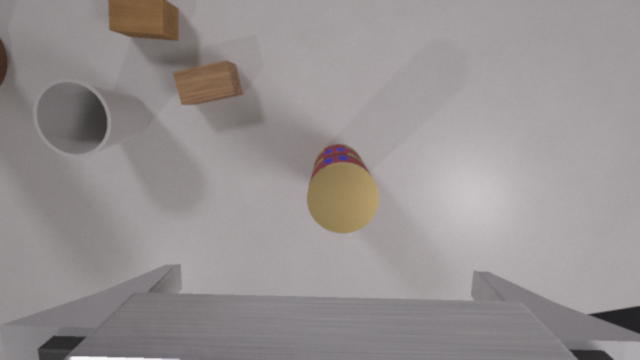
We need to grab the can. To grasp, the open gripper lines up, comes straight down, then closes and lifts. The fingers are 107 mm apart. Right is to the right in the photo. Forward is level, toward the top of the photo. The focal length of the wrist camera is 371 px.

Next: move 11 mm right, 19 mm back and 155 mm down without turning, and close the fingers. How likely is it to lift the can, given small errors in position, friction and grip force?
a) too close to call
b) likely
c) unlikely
a

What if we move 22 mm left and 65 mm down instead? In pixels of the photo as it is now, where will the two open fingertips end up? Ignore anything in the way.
[187, 221] and [384, 225]
